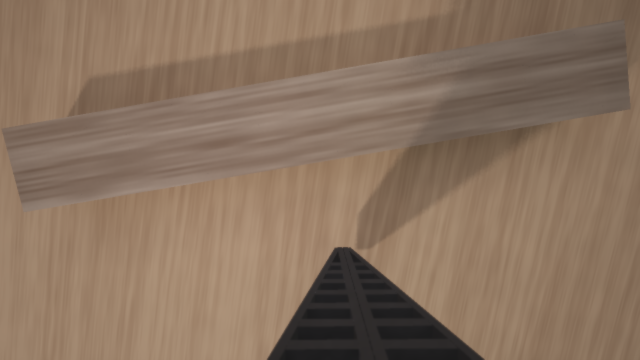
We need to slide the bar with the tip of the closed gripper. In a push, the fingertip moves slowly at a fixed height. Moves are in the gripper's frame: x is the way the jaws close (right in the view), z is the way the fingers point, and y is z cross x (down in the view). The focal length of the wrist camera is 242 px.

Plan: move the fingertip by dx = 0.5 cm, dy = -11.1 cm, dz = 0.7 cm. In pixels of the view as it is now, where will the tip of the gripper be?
(353, 19)

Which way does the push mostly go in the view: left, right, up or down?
up

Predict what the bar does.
It slides, and turns counterclockwise by about 25° (seen from above).
